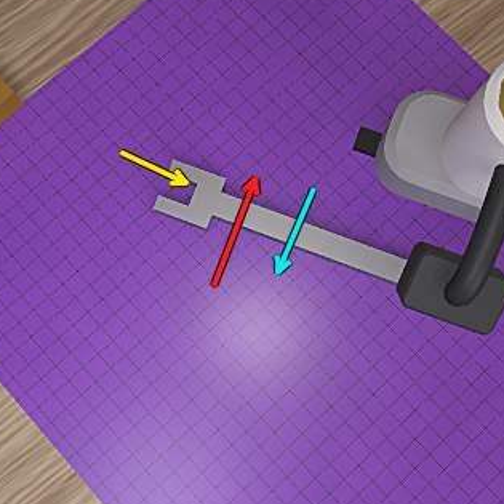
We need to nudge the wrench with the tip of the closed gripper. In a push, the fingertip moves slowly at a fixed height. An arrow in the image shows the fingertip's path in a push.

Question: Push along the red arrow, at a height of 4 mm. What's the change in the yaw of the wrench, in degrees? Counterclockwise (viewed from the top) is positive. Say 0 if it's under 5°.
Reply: -19
